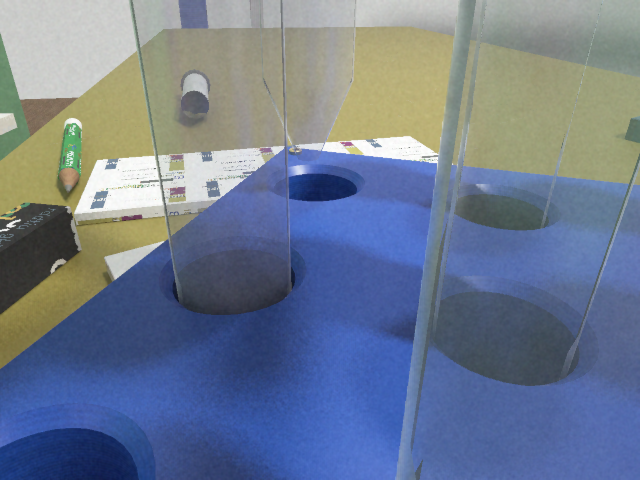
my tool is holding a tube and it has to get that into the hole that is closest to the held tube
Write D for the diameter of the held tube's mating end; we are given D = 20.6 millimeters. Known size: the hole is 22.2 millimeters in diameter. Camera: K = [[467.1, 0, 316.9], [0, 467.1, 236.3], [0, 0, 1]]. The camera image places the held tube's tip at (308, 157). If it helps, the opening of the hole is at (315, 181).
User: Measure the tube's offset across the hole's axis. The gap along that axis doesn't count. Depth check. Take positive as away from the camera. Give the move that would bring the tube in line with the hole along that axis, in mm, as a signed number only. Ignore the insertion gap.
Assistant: +5.5
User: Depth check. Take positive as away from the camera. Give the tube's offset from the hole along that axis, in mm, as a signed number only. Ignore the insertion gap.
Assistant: -5.5
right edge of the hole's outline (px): (357, 181)
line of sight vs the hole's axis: 68.4°
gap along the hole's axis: 8.3 mm
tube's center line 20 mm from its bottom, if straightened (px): (307, 72)
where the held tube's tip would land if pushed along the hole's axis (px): (308, 189)
